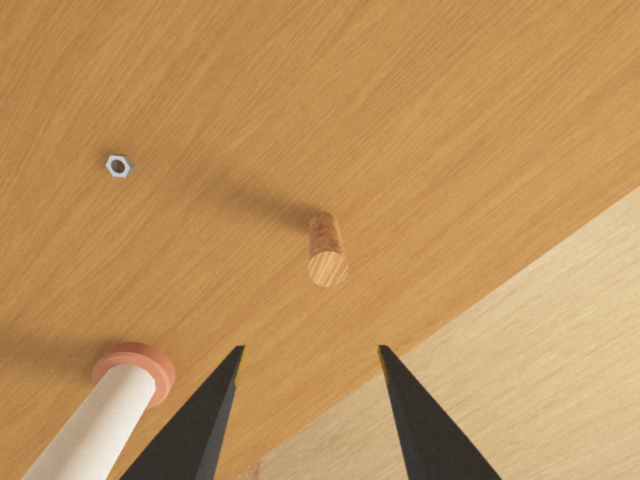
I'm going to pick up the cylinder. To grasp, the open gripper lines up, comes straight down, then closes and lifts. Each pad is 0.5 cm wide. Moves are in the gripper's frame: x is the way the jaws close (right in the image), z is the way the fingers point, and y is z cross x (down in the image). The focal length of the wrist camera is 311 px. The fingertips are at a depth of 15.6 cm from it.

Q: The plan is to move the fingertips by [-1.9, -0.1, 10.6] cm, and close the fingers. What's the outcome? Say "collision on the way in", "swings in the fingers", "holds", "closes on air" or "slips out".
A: collision on the way in
